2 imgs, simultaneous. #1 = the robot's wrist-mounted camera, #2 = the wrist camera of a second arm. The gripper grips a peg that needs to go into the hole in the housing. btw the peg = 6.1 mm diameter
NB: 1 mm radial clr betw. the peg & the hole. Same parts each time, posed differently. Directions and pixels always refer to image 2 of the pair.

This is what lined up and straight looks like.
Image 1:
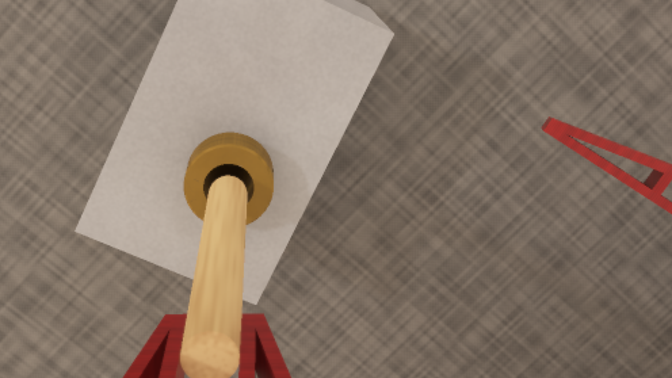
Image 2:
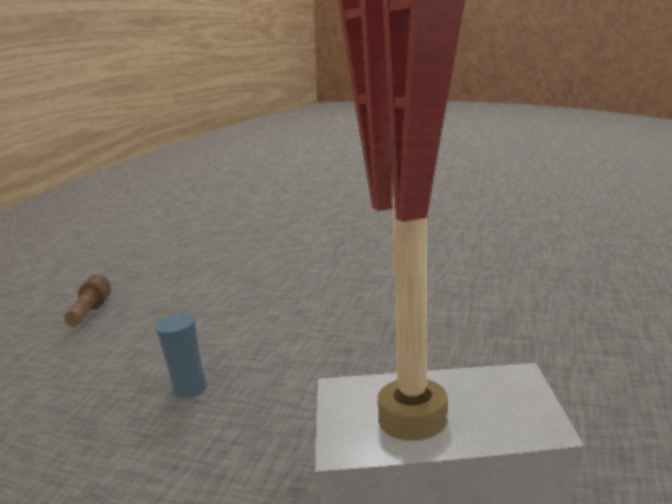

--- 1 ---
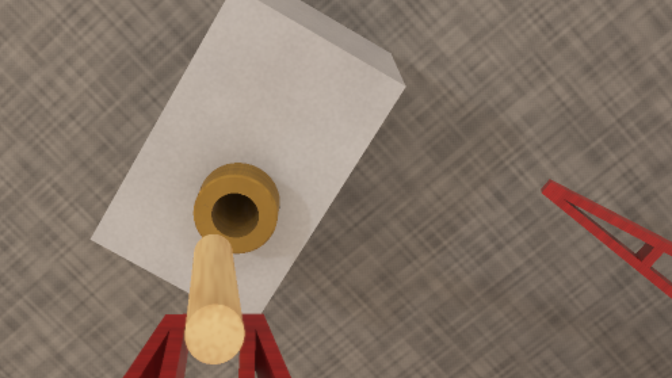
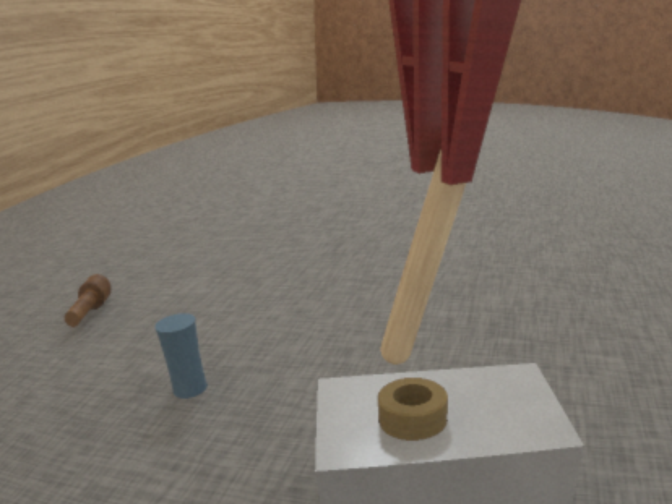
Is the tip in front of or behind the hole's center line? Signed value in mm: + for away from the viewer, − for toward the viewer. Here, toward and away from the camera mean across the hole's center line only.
1

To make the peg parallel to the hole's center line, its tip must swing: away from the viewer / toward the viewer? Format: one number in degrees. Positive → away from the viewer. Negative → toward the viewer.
2

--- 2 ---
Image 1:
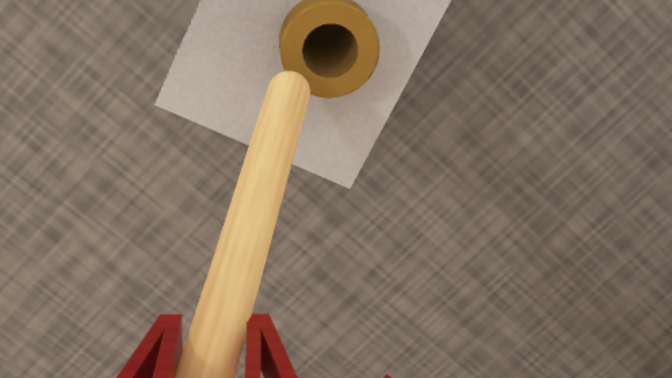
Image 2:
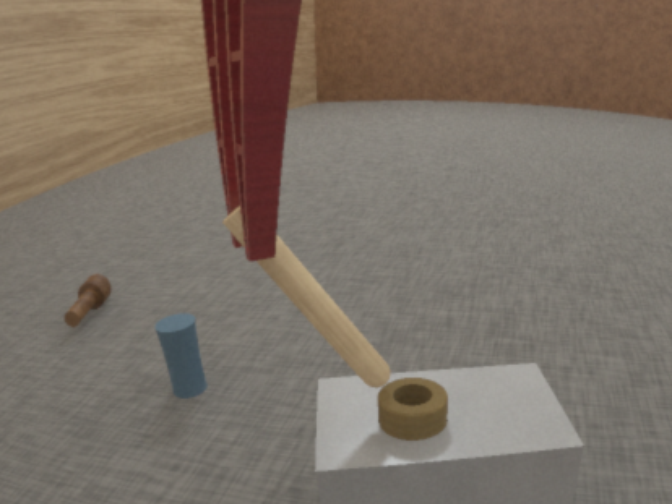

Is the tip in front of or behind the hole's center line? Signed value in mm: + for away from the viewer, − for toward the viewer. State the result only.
3

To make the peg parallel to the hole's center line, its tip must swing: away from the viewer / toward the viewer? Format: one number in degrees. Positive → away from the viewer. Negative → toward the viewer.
-3

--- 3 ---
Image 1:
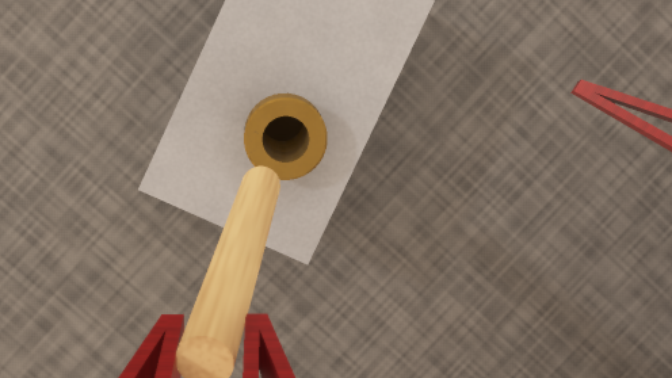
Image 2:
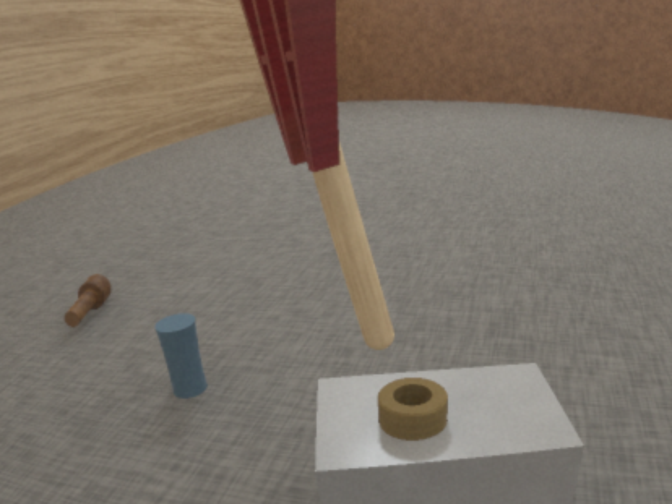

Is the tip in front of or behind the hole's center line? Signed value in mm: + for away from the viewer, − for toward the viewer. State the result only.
1

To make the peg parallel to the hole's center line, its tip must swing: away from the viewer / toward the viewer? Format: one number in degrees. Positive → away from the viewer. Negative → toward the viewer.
1

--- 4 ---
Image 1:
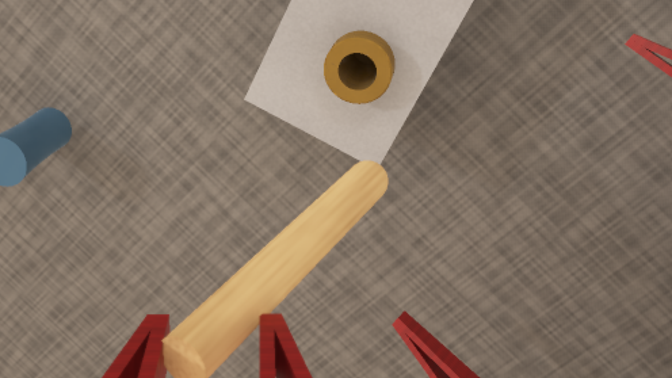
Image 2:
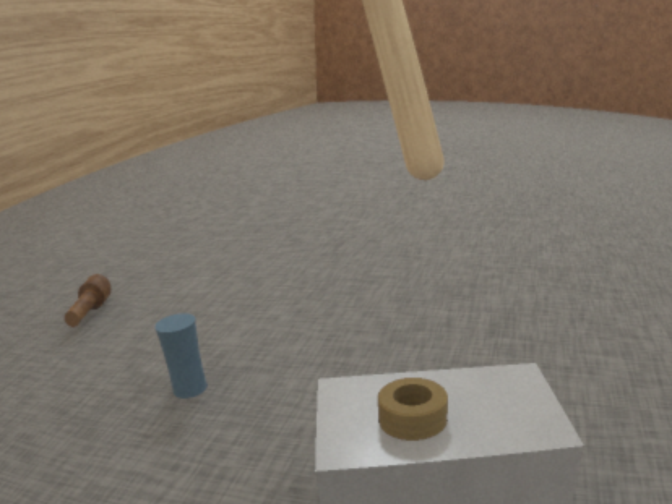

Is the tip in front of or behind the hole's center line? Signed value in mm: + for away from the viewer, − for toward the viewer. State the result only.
-9

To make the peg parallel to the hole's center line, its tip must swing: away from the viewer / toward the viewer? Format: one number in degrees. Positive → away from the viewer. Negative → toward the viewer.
14
